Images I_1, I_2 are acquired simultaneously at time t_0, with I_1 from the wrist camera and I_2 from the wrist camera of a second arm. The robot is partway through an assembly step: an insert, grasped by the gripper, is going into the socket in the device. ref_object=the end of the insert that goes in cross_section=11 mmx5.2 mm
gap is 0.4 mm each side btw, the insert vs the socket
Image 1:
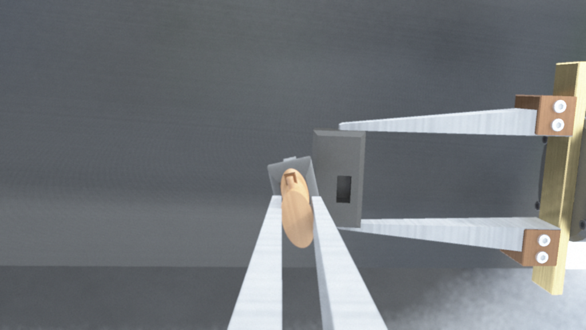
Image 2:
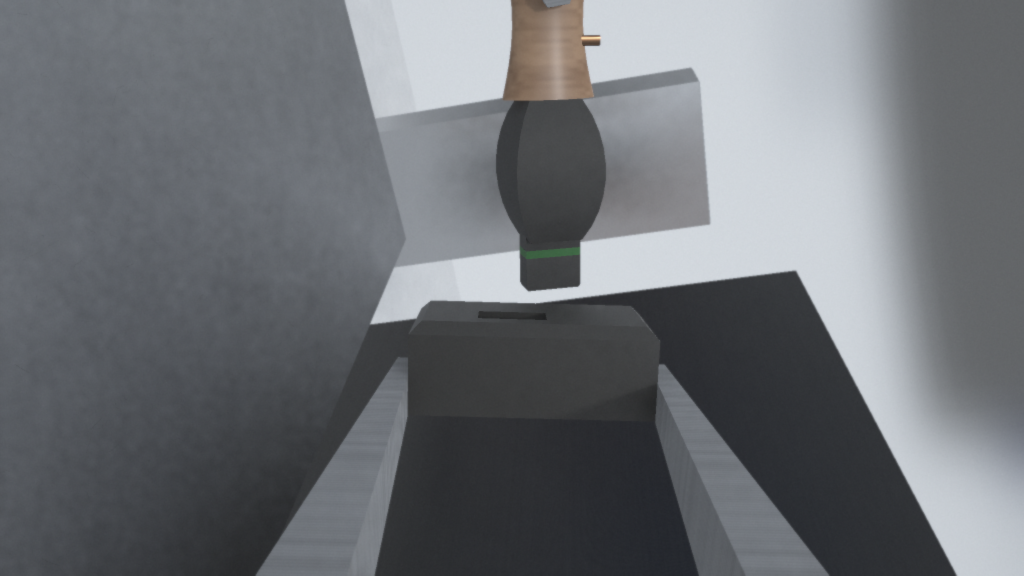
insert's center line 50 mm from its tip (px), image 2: (547, 25)

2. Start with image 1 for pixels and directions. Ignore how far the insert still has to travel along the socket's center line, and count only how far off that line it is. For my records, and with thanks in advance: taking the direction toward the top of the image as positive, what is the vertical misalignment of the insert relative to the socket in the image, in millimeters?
+8.4 mm

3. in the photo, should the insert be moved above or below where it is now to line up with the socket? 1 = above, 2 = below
2
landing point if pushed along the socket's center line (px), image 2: (549, 294)

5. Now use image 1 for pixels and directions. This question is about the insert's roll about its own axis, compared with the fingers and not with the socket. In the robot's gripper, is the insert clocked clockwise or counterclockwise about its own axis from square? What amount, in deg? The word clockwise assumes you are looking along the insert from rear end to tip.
counterclockwise, 14 deg
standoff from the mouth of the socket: 1.7 mm
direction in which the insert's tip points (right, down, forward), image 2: [0.02, 0.96, 0.29]
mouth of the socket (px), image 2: (512, 315)

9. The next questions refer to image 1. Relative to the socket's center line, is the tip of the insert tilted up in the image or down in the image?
up

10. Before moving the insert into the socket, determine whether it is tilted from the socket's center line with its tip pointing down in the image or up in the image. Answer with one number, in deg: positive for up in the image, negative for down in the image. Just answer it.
3
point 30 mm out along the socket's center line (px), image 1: (345, 206)
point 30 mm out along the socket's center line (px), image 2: (517, 142)

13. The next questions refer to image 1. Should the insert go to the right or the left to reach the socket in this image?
The right

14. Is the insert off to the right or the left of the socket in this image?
The left
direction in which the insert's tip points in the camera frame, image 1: [-0.03, -0.21, 0.98]
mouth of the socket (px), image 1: (343, 189)
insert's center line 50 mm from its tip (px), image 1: (296, 203)
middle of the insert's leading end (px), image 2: (550, 285)

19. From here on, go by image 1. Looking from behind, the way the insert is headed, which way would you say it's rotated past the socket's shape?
Counterclockwise.

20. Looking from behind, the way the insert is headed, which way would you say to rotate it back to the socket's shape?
Clockwise.
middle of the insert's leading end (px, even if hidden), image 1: (292, 169)
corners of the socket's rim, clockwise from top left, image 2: (478, 311), (545, 313), (546, 320), (477, 318)
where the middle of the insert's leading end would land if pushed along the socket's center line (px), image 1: (292, 169)

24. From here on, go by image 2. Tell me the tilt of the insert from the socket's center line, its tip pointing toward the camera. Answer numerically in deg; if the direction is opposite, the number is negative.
-7

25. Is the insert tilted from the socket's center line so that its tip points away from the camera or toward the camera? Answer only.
away
